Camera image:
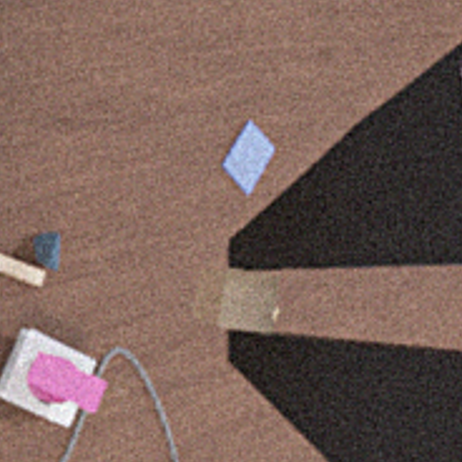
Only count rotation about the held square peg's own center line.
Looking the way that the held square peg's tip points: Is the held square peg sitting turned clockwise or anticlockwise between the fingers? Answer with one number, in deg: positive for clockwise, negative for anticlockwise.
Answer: 7
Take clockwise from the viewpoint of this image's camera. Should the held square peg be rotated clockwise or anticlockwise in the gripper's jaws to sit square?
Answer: anticlockwise
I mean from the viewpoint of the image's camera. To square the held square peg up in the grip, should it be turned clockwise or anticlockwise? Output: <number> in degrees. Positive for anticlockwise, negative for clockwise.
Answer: 7
